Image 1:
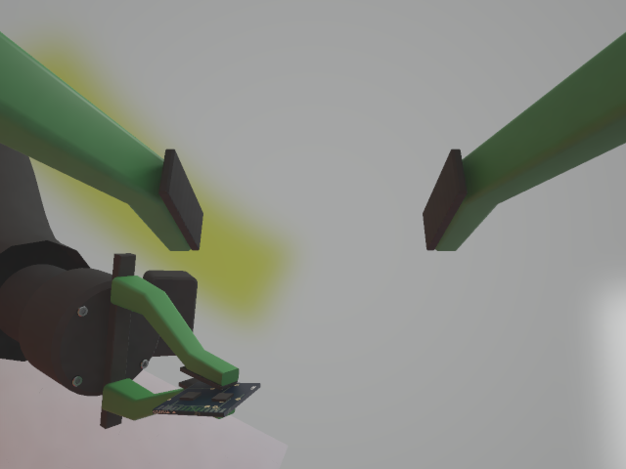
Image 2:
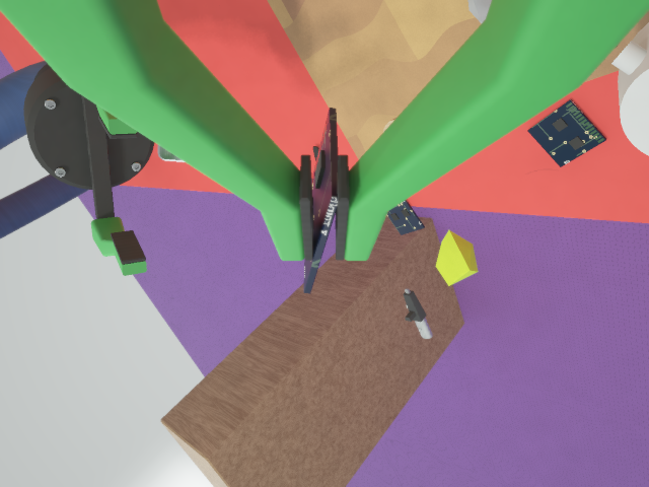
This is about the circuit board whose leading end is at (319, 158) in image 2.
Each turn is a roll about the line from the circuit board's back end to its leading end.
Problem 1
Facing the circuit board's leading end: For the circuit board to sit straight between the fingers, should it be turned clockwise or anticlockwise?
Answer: Clockwise
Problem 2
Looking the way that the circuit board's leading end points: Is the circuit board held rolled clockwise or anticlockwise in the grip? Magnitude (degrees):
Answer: 12° clockwise
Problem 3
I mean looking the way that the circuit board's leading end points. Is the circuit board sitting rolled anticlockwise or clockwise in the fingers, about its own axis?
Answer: Clockwise
